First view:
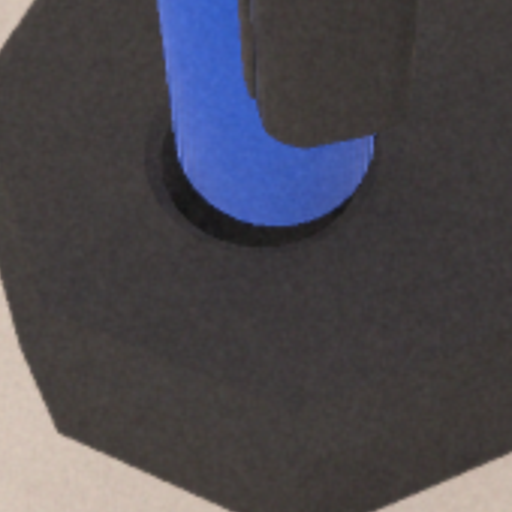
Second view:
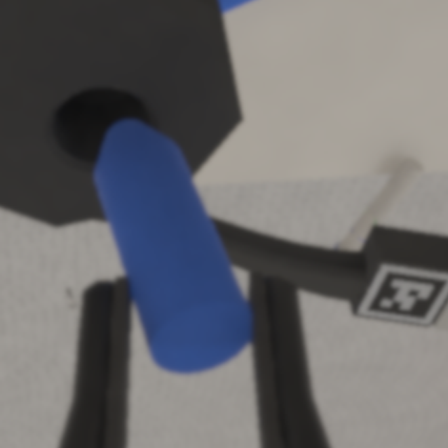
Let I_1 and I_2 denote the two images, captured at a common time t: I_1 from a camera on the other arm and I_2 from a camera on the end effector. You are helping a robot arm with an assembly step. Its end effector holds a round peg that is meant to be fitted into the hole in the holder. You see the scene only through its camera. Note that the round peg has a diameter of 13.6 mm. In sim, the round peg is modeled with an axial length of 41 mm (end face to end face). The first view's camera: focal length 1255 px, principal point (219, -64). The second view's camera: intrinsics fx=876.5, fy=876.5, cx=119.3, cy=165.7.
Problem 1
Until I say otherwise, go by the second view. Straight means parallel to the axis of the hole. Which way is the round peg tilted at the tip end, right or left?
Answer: Left
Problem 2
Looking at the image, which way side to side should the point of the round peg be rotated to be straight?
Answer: Right
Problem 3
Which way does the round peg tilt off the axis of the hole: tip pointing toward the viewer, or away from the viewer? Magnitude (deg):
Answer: away, 0.8°
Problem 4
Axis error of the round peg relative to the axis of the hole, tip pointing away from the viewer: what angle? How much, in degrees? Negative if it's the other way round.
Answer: 0.8
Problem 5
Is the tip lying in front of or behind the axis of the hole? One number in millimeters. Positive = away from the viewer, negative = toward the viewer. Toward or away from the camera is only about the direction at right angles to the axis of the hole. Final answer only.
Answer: -0.1
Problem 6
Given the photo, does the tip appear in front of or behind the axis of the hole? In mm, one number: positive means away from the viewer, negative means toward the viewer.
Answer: -0.1
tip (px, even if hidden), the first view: (272, 174)
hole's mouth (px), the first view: (261, 146)
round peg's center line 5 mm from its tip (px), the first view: (273, 147)
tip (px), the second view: (126, 136)
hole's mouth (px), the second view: (101, 131)
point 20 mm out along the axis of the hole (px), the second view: (109, 222)
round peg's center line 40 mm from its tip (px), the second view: (201, 335)
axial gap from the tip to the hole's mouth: 1.9 mm
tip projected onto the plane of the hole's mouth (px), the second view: (125, 128)
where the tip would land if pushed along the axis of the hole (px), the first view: (273, 188)
